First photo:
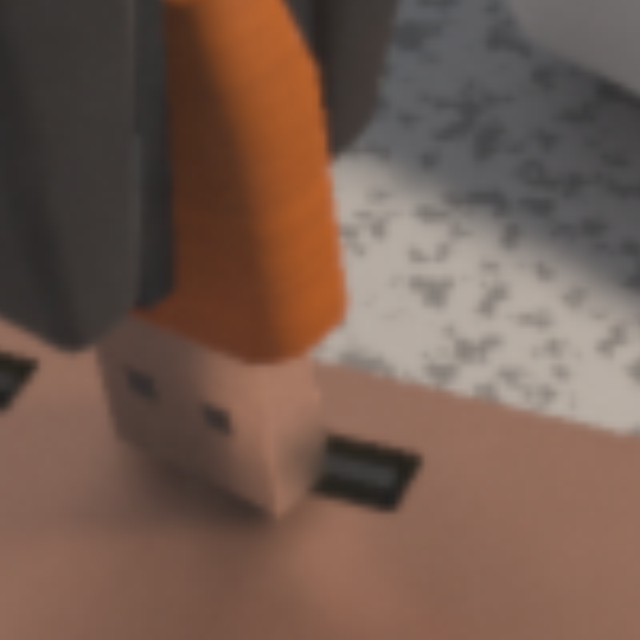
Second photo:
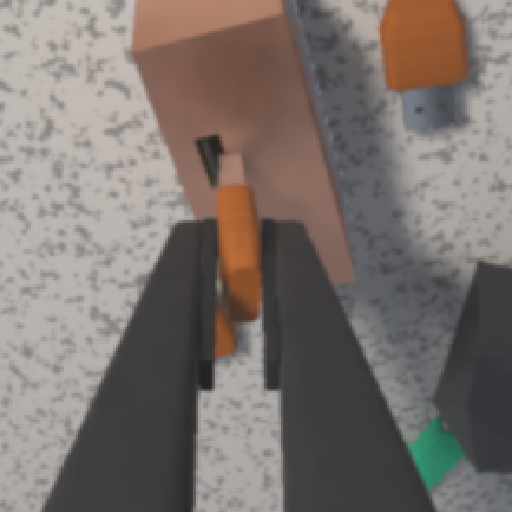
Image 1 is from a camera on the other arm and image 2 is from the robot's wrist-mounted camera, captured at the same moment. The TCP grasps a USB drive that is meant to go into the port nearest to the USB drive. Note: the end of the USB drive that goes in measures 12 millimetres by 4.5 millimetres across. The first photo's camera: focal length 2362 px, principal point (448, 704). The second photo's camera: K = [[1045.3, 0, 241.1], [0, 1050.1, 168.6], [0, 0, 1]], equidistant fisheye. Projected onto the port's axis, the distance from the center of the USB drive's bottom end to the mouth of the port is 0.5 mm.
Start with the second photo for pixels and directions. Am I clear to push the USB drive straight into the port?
No. Tilt the USB drive's tail end 2.7° left and 2.6° to the near side, pivoting on its tip. Twist it 15.1° counterclockwise, as seen from its tail end. Move the USB drive 2.6 mm left and 3.8 mm to the near side. Then push it straight in.
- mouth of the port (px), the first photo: (305, 458)
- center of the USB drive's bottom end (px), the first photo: (222, 453)
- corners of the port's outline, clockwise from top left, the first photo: (220, 404), (427, 455), (394, 515), (183, 462)
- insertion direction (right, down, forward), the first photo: [0.01, 0.66, 0.75]
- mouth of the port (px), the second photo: (215, 161)
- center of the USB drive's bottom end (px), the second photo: (229, 178)
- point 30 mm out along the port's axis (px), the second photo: (219, 266)
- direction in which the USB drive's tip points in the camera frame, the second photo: [-0.09, -0.64, 0.77]
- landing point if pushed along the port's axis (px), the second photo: (229, 176)
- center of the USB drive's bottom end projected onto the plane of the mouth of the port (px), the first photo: (222, 460)
